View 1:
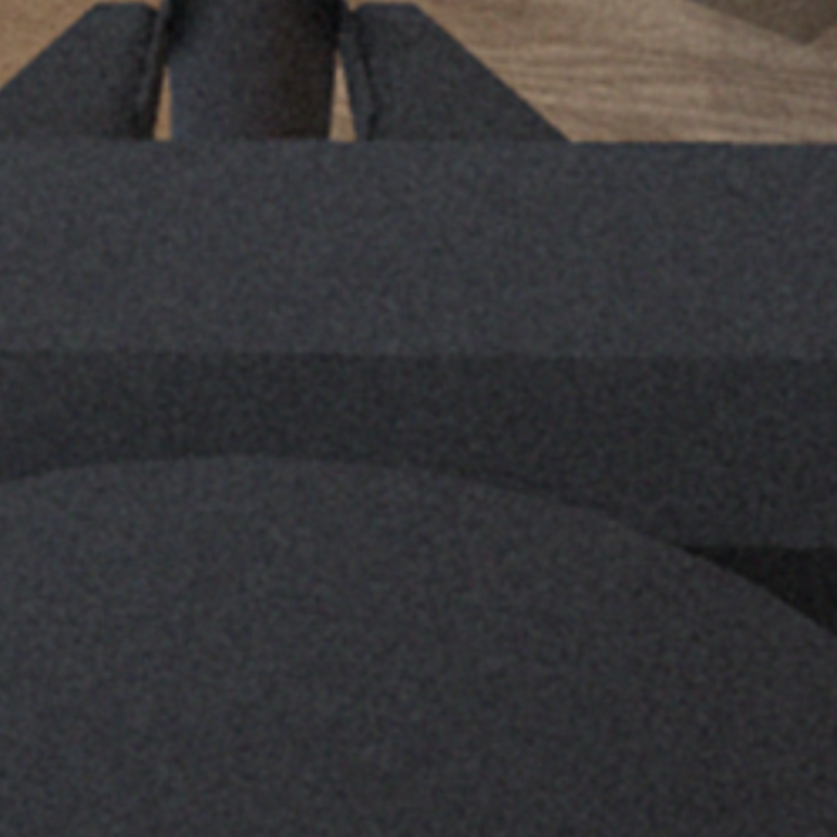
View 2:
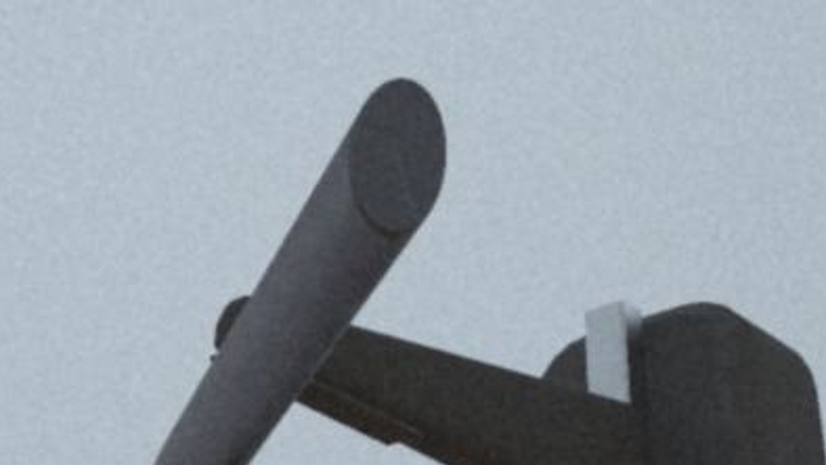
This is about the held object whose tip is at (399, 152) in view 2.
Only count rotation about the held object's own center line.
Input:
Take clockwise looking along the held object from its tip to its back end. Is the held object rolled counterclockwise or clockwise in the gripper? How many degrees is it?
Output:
7° clockwise
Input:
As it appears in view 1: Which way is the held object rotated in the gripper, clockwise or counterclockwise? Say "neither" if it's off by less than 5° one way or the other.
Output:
counterclockwise
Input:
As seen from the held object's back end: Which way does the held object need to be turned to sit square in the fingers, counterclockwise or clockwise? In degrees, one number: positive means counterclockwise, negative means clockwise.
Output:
-7
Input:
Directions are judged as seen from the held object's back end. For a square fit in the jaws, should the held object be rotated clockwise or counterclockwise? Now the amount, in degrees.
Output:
7° clockwise
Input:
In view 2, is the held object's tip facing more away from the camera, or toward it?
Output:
toward
